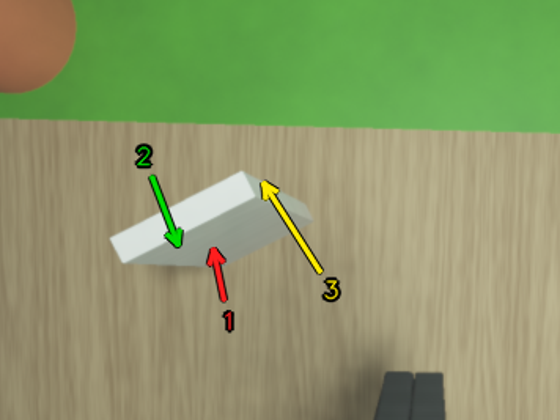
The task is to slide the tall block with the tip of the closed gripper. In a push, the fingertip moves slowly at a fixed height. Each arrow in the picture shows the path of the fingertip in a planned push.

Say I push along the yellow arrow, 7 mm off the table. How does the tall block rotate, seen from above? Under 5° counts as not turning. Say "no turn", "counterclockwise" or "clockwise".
counterclockwise
